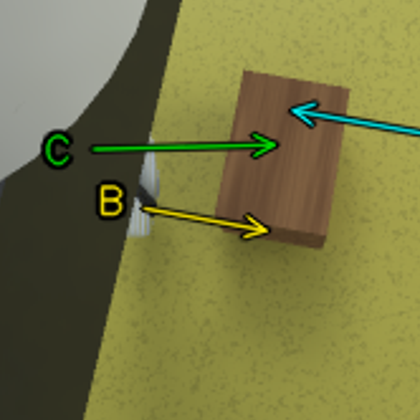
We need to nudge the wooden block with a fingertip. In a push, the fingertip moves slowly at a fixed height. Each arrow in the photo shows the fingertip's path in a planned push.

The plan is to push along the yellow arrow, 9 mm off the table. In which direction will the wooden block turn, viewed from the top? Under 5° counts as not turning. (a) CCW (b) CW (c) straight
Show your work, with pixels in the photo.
The push goes from (143, 208) to (265, 230).
In the photo, it goes mostly right.
The center of mass is at (284, 163).
The push's line passes below the center of mass.
Pushing right, below the center of mass, turns it counterclockwise.
Answer: a
